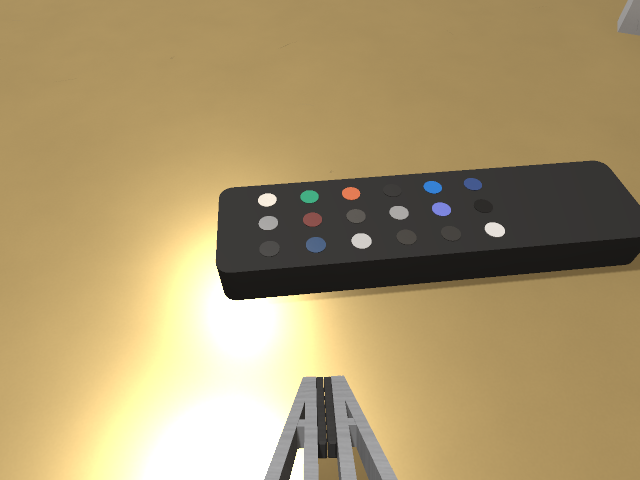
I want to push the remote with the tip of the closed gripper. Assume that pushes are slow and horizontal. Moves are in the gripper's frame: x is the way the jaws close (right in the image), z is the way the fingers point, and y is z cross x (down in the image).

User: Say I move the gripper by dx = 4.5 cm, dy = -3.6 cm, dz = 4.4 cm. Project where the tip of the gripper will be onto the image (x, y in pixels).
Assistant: (440, 233)

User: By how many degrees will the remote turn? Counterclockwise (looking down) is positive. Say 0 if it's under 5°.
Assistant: 0
